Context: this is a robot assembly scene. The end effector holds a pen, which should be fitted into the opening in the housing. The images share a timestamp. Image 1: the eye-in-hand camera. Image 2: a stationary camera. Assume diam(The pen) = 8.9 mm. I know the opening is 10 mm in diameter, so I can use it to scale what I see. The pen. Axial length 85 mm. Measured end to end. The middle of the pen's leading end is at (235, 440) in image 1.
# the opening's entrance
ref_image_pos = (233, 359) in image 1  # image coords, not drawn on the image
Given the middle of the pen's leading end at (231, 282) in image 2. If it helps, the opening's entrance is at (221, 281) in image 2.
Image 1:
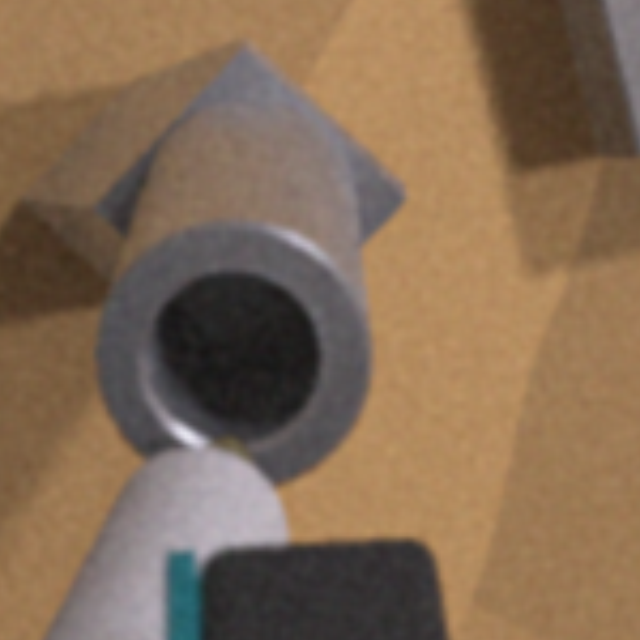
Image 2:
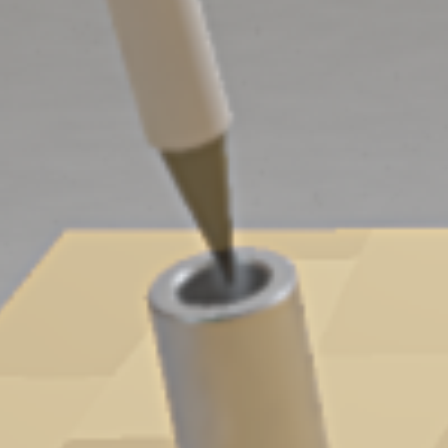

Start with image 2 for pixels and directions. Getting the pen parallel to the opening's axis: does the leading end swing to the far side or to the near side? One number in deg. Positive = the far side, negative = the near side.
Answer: -1
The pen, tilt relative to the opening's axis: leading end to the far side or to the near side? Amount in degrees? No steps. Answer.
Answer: 1 degree to the far side
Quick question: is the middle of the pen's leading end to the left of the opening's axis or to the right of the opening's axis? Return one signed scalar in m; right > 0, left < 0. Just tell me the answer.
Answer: 0.0010
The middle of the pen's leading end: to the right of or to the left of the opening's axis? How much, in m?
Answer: 0.0010 m right
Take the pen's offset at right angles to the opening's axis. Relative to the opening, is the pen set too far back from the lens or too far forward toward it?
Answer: Too far forward toward the lens, 4.1 mm.
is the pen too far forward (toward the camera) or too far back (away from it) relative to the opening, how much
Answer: too far forward, 4.1 mm
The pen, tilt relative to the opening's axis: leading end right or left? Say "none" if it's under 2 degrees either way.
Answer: right
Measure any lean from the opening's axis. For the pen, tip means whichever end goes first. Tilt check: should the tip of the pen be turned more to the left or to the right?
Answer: left
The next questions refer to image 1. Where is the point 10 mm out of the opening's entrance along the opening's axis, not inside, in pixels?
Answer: (229, 402)
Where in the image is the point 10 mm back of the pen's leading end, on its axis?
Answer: (216, 488)
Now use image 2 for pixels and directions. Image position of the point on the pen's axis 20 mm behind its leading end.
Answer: (184, 115)
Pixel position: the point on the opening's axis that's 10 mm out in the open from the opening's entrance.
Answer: (205, 197)
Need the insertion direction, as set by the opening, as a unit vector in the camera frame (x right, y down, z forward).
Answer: [0.10, 0.88, 0.46]
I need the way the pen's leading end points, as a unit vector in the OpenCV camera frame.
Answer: [0.17, 0.86, 0.49]
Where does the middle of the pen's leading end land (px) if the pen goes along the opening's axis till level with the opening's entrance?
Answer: (234, 297)
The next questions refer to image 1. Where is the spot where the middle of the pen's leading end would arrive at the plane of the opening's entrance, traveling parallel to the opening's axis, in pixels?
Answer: (236, 432)
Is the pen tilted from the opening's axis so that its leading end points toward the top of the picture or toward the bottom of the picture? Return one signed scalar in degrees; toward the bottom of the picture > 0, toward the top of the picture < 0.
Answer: 0
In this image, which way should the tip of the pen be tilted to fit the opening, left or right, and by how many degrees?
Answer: Left, 4 degrees
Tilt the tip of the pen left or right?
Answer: Left
